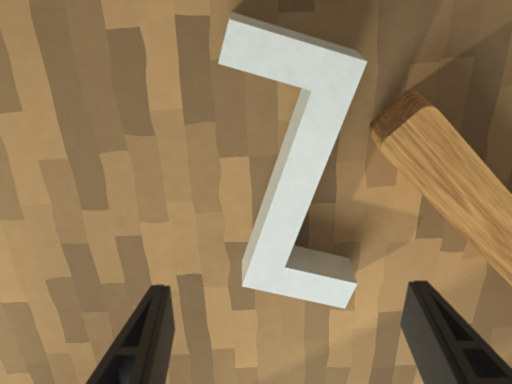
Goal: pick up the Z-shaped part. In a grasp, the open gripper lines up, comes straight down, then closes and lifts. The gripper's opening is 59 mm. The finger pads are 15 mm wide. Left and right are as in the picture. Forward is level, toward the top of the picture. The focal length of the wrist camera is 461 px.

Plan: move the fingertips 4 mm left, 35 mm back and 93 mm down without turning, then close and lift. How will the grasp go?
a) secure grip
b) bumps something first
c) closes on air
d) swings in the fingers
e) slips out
a

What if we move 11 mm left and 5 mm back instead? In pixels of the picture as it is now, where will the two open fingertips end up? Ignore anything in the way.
[130, 321] and [358, 317]

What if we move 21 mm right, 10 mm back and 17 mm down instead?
[254, 291] and [450, 288]

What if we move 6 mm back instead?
[174, 323] and [400, 319]
